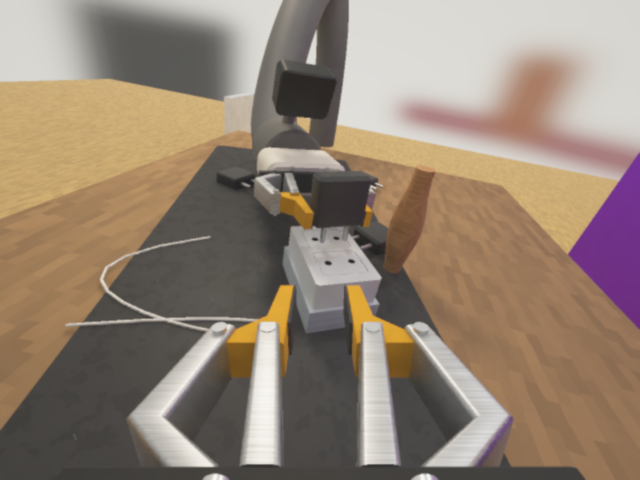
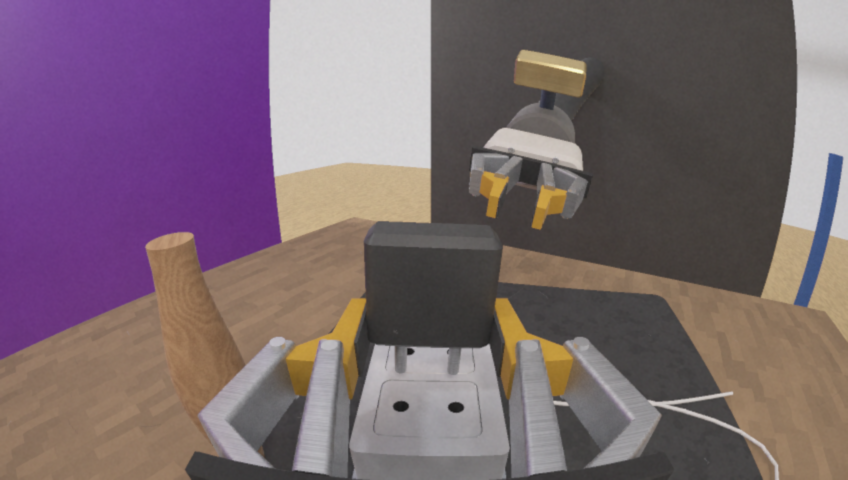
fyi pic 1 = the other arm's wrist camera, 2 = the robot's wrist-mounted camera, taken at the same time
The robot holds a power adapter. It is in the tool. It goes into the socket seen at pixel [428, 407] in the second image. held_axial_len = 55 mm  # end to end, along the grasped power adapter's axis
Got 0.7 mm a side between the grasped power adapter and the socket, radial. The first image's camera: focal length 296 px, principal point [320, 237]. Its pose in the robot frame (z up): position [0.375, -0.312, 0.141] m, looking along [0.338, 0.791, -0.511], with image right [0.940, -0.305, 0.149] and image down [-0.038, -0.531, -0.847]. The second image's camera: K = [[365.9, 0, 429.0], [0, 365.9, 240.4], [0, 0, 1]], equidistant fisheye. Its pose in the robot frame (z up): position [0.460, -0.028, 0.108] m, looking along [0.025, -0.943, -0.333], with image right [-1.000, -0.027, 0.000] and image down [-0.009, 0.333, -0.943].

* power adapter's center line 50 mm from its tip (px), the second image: [433, 244]
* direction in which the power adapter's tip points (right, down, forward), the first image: [-0.10, 0.86, 0.50]
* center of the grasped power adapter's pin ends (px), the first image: [333, 241]
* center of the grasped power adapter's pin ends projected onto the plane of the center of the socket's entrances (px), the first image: [332, 247]
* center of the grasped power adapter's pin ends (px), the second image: [426, 371]
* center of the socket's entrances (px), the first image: [325, 238]
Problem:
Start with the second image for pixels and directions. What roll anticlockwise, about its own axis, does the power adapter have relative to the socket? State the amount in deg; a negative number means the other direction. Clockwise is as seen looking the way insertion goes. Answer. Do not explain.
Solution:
2
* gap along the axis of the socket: 6 mm
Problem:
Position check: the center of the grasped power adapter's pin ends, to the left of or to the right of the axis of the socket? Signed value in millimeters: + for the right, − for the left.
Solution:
-1
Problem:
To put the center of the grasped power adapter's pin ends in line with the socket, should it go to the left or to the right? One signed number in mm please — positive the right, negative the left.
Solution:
1
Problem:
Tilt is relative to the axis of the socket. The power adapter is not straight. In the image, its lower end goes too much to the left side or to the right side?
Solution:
left
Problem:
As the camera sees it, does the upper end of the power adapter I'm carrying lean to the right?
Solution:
Yes
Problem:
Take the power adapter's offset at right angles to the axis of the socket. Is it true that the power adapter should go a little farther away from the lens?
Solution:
No
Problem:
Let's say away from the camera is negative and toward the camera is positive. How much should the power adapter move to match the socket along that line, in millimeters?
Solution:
+13 mm
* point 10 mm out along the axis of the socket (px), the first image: [327, 228]
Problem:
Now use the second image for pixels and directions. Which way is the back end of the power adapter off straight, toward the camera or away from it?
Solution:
Toward the camera, by 2°.
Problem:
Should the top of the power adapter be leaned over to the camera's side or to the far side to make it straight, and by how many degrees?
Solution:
To the far side, 2 degrees.
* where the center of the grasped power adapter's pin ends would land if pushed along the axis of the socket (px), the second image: [426, 383]
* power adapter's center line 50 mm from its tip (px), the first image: [342, 180]
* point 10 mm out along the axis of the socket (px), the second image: [428, 386]
